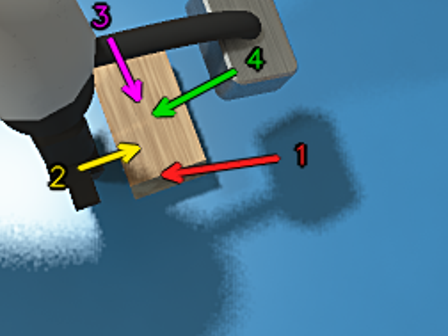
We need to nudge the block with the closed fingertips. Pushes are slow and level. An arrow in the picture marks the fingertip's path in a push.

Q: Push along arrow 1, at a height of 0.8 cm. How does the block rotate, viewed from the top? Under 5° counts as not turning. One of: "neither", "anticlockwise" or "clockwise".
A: clockwise
